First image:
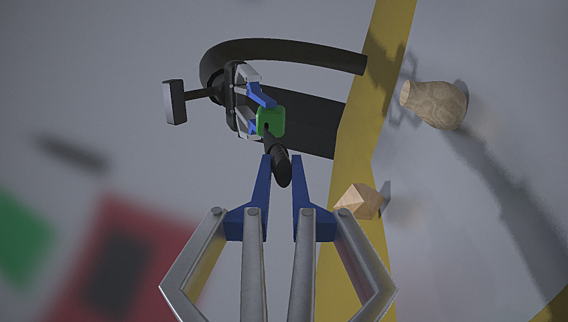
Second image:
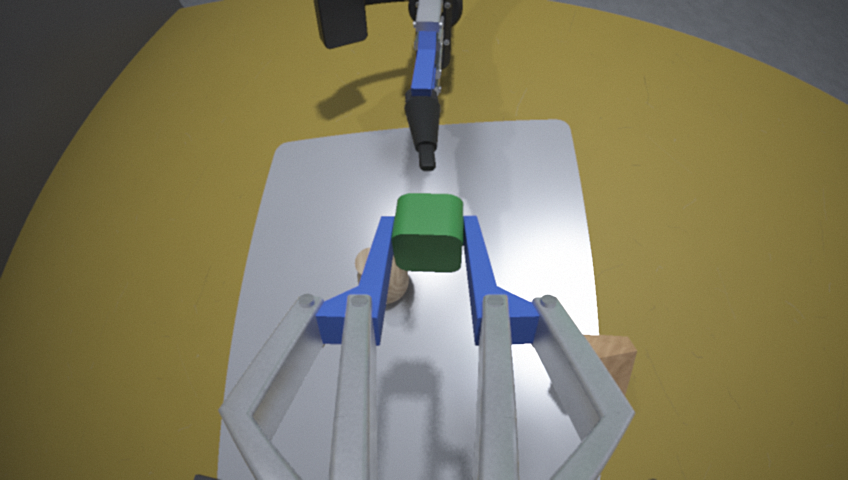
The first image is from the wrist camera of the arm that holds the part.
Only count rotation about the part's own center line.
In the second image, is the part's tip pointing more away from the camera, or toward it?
Toward

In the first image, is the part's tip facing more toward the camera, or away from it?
Away
